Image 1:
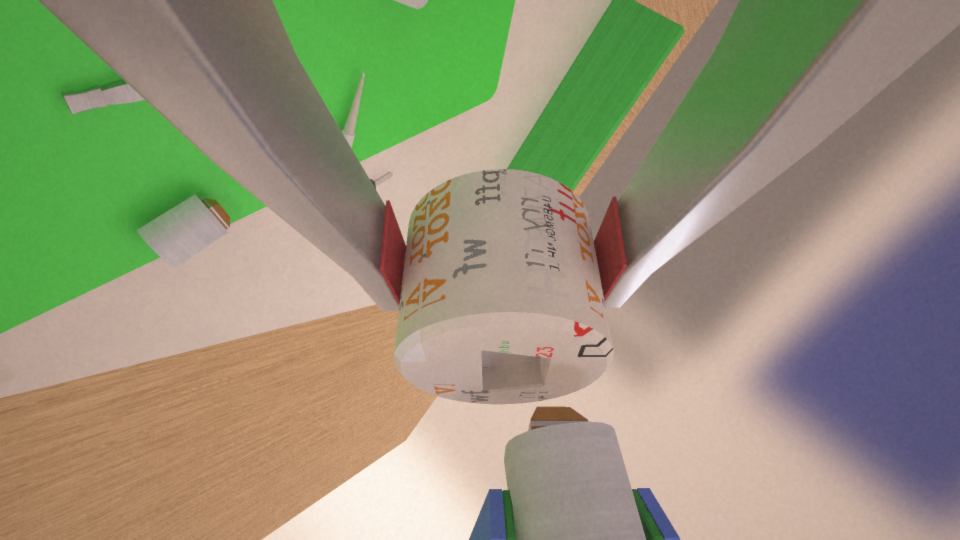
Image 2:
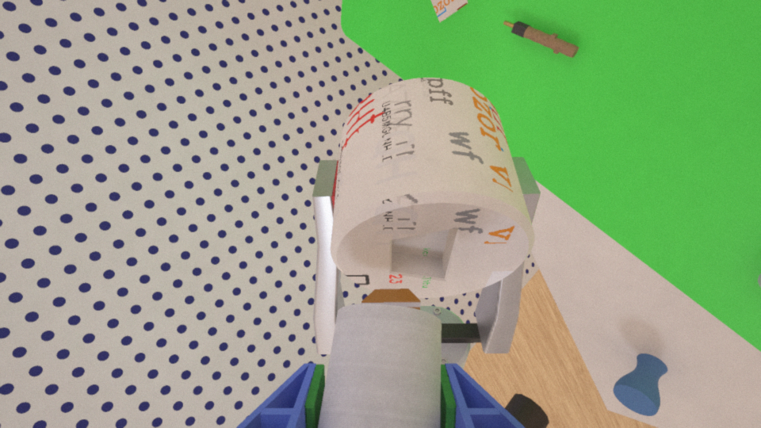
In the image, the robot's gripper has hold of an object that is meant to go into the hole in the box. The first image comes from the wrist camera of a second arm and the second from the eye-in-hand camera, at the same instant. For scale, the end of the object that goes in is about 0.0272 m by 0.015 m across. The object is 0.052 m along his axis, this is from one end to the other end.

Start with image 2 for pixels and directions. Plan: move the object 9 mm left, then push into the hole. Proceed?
Not yet. That move goes the wrong way. Swing the object's tail end 6° right and 3° closer to the camera, pivoting on its tip. Move the object 9 mm right. Then slide it straight in.

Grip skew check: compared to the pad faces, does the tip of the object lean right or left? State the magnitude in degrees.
6° right
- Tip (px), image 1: (550, 416)
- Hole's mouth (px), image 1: (513, 373)
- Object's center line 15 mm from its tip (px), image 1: (562, 474)
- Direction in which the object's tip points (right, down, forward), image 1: [-0.11, -0.78, 0.62]
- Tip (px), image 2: (391, 297)
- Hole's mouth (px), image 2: (421, 257)
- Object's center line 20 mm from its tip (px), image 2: (384, 371)
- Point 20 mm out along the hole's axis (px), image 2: (426, 322)
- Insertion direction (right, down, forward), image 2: [0.00, -0.81, 0.59]
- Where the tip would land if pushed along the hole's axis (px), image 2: (390, 259)
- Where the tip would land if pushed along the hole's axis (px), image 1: (546, 372)
